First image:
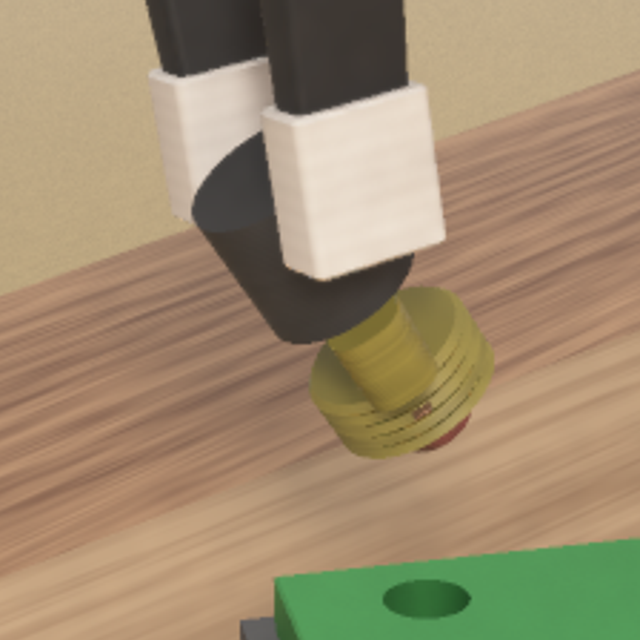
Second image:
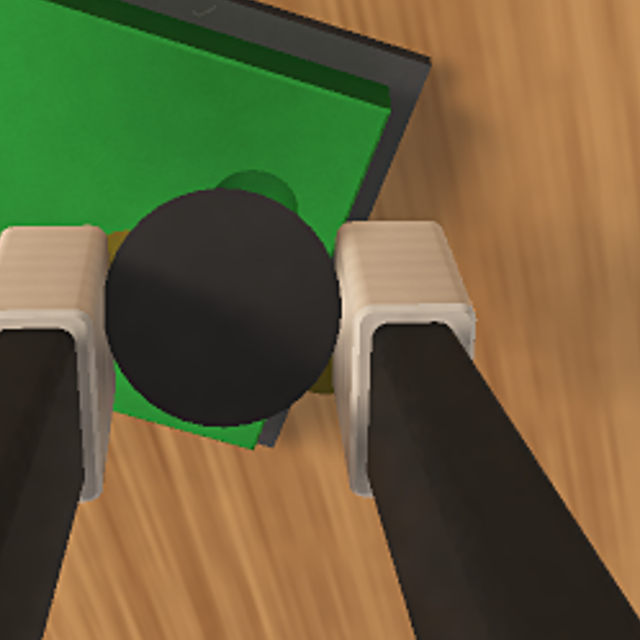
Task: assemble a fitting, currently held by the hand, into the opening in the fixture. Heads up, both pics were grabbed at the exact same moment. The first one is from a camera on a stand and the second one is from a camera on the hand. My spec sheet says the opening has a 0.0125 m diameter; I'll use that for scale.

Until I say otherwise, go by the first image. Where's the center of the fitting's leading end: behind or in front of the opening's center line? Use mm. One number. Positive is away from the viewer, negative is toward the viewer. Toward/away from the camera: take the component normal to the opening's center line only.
-1

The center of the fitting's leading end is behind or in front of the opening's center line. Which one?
In front

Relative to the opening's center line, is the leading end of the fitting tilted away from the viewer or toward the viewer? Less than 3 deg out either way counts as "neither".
Away

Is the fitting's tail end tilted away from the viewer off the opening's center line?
No

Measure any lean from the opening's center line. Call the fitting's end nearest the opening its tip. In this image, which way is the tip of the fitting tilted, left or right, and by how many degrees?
Right, 28 degrees

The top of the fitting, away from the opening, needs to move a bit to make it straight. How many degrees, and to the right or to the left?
28° to the right

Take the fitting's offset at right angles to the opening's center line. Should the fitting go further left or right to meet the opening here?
left

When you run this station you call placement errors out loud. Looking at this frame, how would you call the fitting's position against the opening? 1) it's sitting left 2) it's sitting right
2

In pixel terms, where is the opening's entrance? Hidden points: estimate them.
[426, 598]

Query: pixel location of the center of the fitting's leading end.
[437, 424]

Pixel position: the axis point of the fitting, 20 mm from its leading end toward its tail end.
[365, 319]

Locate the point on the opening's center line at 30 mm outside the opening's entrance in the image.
[425, 400]

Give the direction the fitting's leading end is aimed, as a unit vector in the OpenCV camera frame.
[0.49, 0.67, 0.56]

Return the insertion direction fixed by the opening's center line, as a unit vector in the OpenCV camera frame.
[0.01, 0.91, 0.40]

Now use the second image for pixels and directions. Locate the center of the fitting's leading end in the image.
[229, 317]

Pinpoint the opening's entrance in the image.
[253, 211]

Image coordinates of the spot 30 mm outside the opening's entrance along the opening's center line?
[245, 325]

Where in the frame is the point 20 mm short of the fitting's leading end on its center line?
[226, 313]

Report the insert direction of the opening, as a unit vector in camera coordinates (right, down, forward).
[0.04, -0.54, 0.84]

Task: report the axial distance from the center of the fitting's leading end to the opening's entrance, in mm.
27

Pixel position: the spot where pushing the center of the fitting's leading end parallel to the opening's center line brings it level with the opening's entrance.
[238, 215]

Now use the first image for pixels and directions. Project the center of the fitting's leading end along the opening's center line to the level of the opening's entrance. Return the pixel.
[437, 603]
